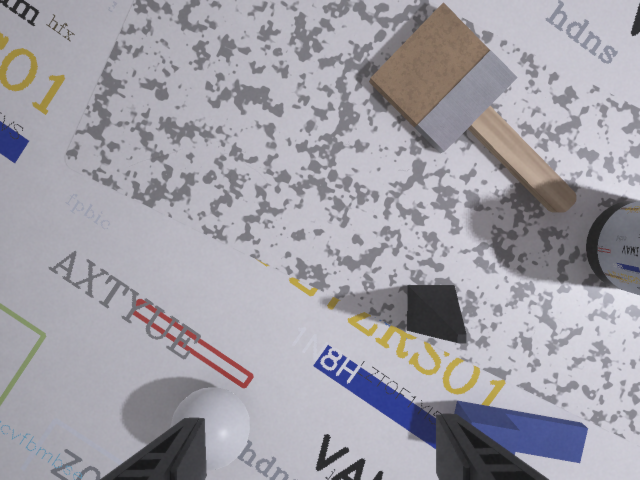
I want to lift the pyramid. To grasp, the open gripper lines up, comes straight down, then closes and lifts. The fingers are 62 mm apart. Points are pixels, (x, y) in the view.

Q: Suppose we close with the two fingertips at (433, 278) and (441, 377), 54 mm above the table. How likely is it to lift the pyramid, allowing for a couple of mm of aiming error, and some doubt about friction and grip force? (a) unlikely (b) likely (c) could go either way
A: b
